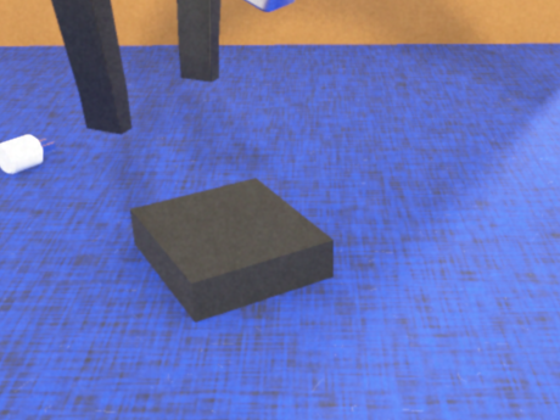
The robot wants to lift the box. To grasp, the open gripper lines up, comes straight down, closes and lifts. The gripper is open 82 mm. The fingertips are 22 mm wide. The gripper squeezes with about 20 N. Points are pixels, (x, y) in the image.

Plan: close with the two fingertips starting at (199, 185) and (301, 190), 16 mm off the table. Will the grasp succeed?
No.
